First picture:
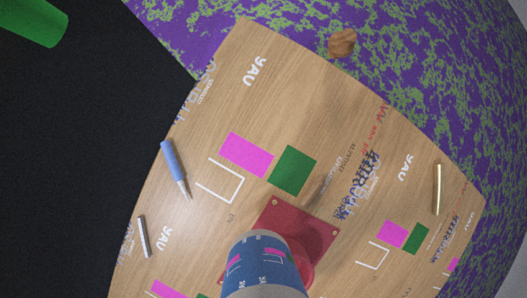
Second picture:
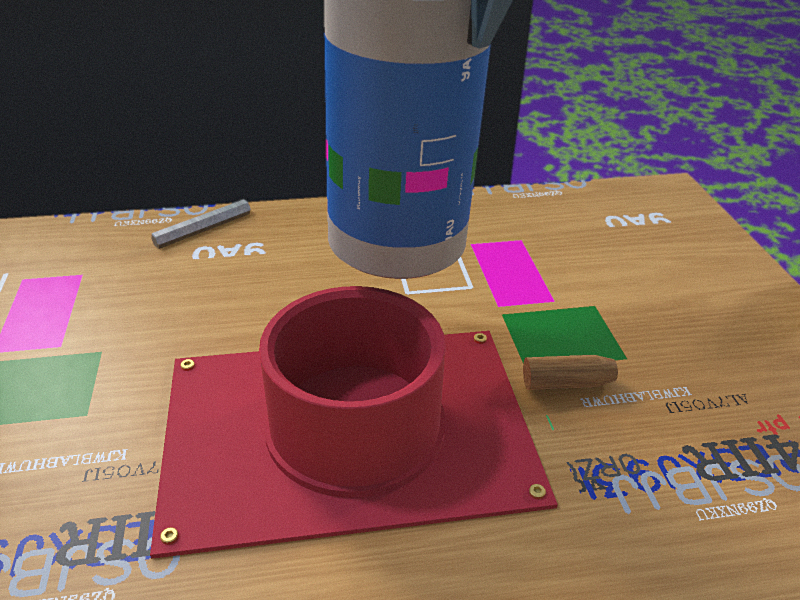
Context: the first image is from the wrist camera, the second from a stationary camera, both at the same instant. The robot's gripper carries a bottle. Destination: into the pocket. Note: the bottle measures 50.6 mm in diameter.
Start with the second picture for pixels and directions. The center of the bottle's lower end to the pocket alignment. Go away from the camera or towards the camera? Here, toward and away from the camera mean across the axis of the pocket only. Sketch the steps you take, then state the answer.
The second picture: leading end at (396, 241), pocket at (352, 340)
The first picture: leading end at (259, 255), pocket at (283, 279)
Let g be the gap along the axis, d the offset away from the second picture's camera, and s the offset to the right in the second picture
s ≈ 15.5 mm
In the second picture it looks 35.8 mm out along the axis: 0.76 g + 0.65 d - 0.03 s = 35.8
In the first picture it looks -24.6 mm out along the axis: 0.61 g - 0.59 d - 0.52 s = -24.6
Solving: g = 12.6 mm, d = 41.1 mm
=> towards
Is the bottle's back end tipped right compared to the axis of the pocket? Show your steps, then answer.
Leading end at (396, 241)
50 mm back along its center line: (403, 113)
If it were straight, that would be at (399, 113)
The difference has a component of 4.6 px right
At about 3.06 px/mm, that's 4.6 / 3.06 = 1.5 mm
Its back end leans asin(1.5 / 50) = 2° that way, so its leading end points left
=> yes
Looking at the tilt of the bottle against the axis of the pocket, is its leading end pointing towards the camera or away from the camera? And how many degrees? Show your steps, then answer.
If it were straight, the bottle would be seen about 57° from end-on
It's seen about 57° from end-on
Its back end leans 57 - 57 = 0°
=> 0 deg
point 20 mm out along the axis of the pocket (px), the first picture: (286, 292)
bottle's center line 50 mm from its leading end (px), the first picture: (262, 291)
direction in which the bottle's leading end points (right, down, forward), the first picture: [-0.05, 0.00, 1.00]
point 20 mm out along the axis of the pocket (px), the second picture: (351, 292)
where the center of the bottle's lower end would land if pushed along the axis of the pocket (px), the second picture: (396, 269)
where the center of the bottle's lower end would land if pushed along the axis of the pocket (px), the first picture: (259, 248)
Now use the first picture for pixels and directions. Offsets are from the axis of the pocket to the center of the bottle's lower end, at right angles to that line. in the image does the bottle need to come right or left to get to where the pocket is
right
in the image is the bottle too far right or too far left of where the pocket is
too far left
